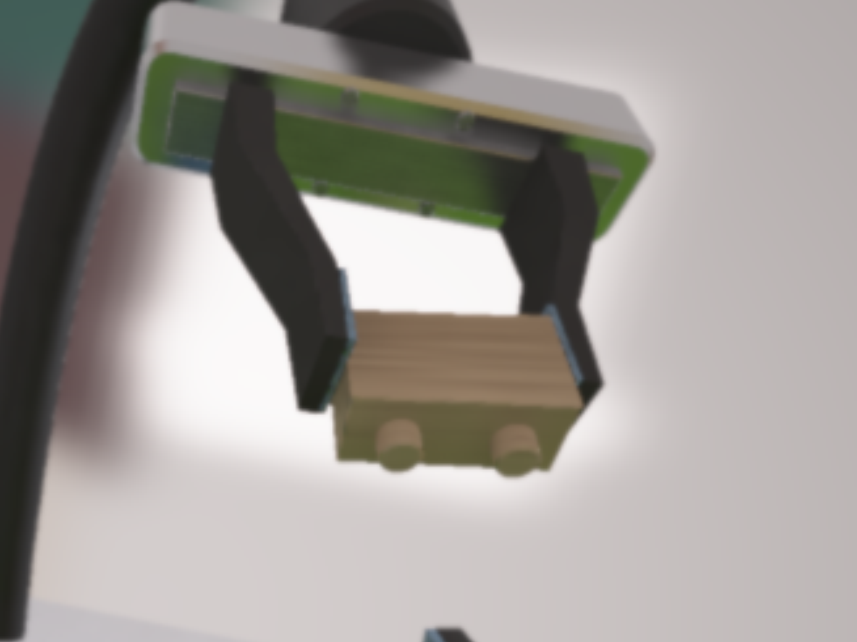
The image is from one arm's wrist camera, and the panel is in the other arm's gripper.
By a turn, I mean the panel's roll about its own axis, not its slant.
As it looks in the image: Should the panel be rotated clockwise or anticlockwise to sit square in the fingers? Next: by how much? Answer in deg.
clockwise, 9°
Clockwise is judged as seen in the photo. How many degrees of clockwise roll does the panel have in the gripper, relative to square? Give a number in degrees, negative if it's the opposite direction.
-9
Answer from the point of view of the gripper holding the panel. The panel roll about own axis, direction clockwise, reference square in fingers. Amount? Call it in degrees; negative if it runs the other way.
9
